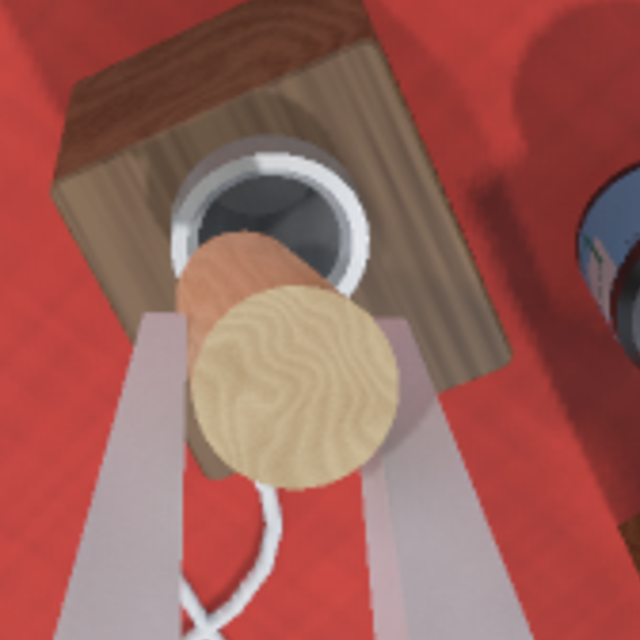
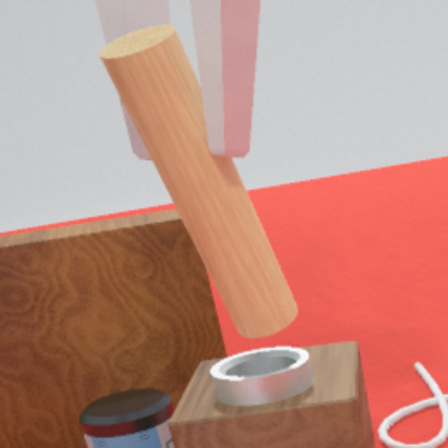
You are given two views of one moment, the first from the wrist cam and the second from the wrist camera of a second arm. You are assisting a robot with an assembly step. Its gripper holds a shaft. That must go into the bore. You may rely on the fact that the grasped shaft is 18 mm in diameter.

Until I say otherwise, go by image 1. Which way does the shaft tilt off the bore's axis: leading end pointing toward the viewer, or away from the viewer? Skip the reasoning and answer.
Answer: away
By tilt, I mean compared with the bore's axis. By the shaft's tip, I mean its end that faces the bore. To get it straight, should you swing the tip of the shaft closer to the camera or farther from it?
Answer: closer
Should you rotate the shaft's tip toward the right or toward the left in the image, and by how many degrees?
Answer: Toward the right, 3°
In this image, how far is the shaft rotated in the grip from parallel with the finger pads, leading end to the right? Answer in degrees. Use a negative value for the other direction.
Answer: -2
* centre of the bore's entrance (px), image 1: [269, 246]
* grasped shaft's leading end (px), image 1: [242, 296]
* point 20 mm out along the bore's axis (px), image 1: [277, 307]
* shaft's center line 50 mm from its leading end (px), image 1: [271, 347]
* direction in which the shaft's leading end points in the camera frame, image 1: [0.03, -0.12, 0.99]
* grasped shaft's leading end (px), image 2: [267, 318]
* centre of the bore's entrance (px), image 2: [260, 362]
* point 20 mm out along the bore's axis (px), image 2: [244, 294]
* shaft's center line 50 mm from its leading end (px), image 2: [188, 150]
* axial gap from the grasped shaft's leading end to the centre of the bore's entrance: 12 mm
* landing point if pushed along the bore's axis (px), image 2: [276, 360]
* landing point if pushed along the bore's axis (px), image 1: [239, 260]
